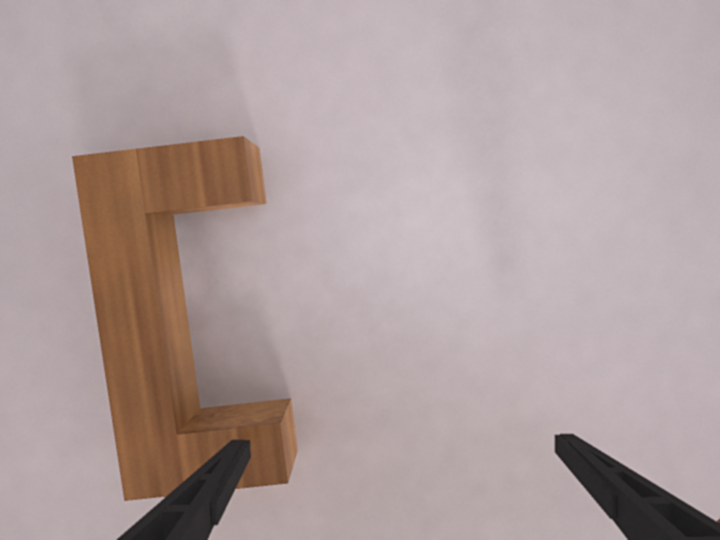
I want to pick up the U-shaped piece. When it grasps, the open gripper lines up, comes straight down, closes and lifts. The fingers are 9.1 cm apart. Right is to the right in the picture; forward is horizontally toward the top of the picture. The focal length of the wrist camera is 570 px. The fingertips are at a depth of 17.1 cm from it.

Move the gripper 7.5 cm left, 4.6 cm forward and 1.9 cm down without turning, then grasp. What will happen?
It's held firmly, and lifts cleanly.

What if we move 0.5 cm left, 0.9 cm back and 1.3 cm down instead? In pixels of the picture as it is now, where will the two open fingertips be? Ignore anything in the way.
(242, 458) and (523, 453)
